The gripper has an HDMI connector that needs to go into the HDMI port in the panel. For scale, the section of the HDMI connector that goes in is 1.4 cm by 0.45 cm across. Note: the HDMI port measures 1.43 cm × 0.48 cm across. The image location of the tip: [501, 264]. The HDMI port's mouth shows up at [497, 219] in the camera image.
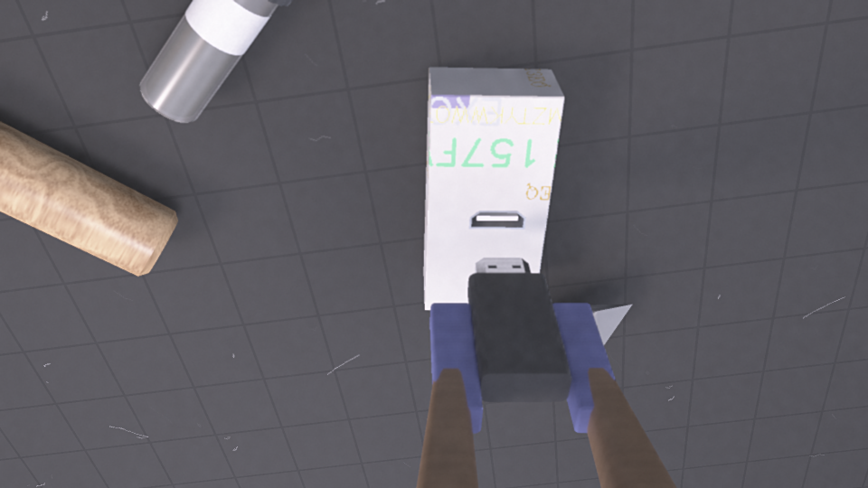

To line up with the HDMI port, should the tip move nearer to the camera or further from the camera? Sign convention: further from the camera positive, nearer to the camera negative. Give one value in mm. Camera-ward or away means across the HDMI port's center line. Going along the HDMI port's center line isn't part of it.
-4.9
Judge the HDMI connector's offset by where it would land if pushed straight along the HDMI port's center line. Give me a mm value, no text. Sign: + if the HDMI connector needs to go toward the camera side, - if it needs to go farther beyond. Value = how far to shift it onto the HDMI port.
4.9
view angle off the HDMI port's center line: 33 degrees
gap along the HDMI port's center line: 13.7 mm
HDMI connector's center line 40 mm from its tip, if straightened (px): [522, 373]
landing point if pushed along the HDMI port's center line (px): [496, 235]
